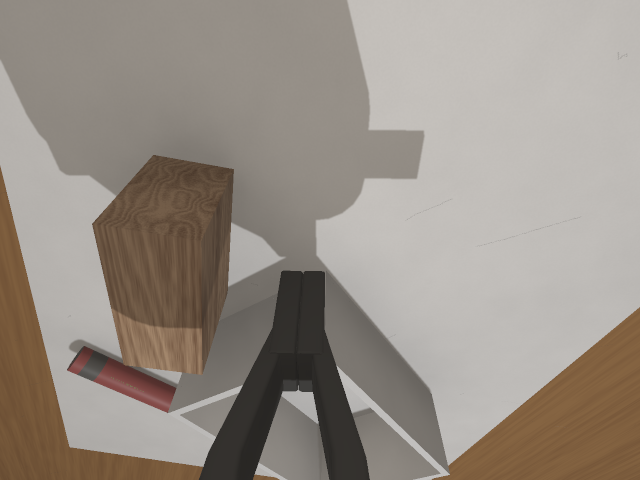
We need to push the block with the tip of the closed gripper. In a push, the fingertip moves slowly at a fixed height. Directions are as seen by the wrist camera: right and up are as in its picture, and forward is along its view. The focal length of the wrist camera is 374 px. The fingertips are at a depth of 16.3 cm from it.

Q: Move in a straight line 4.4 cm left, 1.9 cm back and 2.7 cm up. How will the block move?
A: It slides, and turns counterclockwise by about 30° (seen from above).

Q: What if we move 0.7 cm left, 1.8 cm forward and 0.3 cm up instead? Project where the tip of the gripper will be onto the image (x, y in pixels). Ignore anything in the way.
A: [289, 278]

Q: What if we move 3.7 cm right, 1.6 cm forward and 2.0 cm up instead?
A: [381, 244]

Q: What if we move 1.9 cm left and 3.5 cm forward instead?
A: [270, 282]

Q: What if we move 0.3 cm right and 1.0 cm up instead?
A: [310, 267]

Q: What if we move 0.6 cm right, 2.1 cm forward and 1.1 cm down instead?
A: [318, 307]
